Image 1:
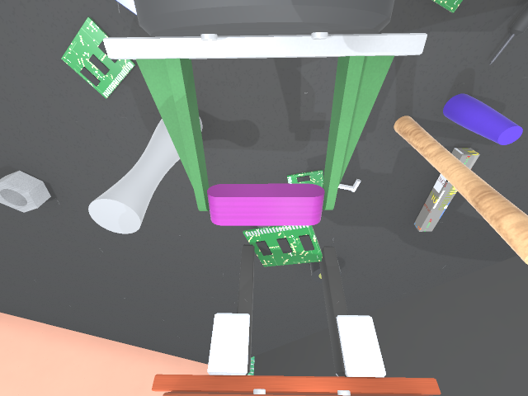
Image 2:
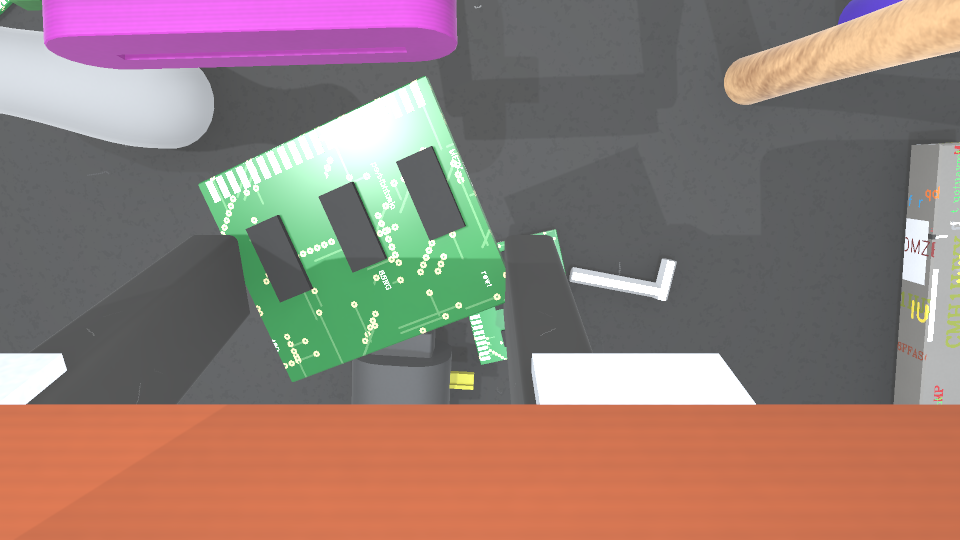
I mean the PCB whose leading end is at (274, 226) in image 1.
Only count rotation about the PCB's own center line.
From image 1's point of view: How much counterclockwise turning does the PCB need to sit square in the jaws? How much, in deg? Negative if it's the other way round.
9.1
